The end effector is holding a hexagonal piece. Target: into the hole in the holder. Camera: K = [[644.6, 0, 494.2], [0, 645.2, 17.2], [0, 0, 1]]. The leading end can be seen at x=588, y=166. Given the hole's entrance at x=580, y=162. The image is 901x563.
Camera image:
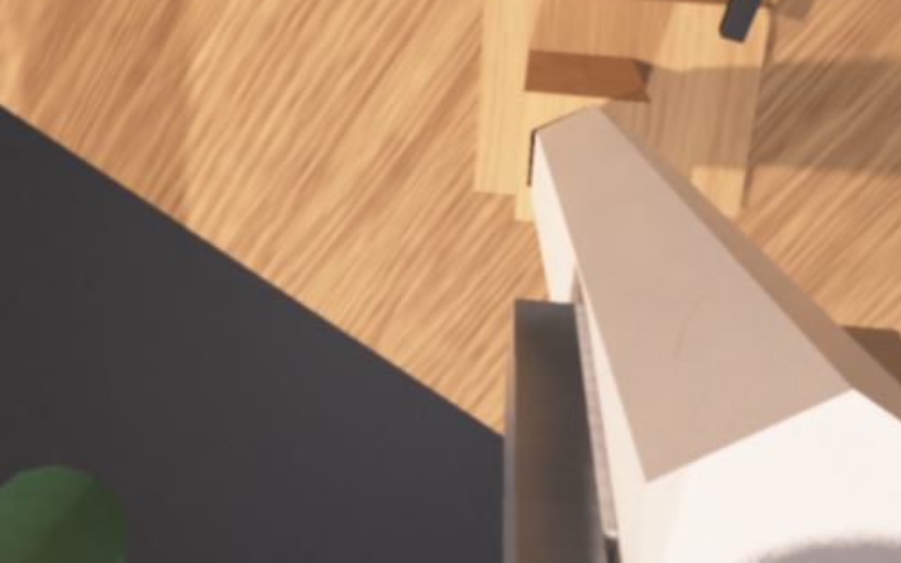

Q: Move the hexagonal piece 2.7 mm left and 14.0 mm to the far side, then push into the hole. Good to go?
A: No. Swing the hexagonal piece's back end 6° left and 10° to the far side, pivoting on its leading end. Then make that move, and push it straight in.
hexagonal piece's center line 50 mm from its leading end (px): x=618, y=221
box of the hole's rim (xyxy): [527, 109, 635, 214]
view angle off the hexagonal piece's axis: 17°
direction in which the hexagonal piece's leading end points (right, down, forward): [0.00, -0.04, 1.00]
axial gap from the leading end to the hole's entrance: 32.8 mm
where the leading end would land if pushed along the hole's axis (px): x=583, y=127
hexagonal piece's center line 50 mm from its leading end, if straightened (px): x=600, y=255
